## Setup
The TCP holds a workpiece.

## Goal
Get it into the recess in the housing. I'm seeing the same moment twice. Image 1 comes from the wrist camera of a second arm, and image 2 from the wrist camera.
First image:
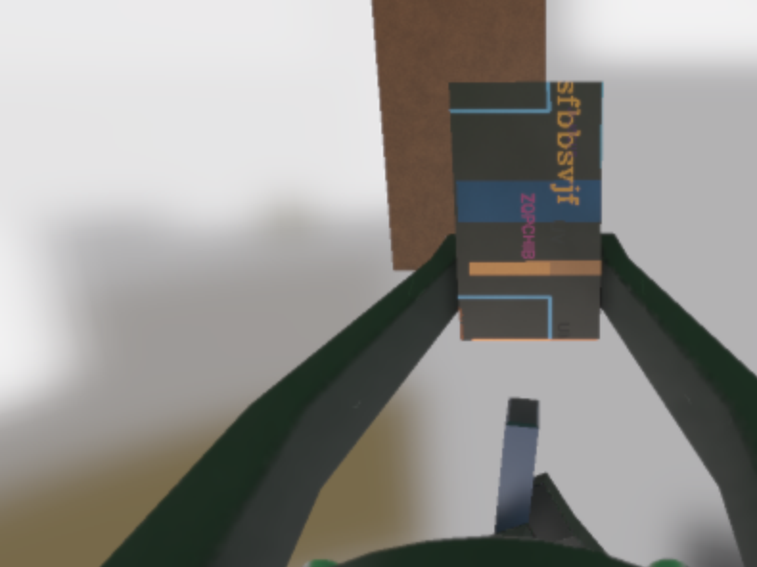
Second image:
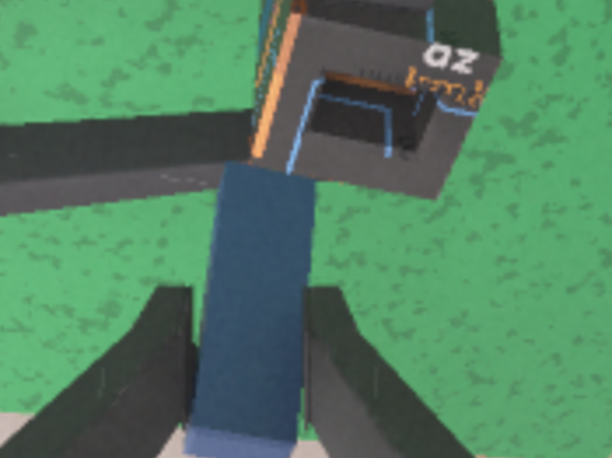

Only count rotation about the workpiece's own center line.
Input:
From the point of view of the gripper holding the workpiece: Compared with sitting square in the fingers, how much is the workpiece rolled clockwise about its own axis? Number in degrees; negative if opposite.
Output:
13
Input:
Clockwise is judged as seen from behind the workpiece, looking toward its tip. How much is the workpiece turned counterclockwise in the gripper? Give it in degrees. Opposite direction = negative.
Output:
-13
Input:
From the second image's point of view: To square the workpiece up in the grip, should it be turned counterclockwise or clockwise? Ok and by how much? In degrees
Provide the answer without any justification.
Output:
Counterclockwise, 13°
